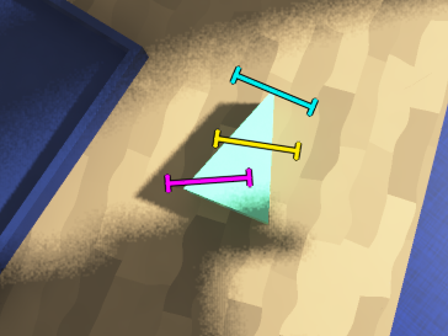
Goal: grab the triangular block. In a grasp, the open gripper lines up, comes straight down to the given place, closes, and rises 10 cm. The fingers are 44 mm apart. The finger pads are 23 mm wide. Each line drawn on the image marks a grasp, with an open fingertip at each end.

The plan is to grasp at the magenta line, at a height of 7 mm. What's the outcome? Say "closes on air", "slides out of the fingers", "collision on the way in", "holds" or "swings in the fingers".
collision on the way in
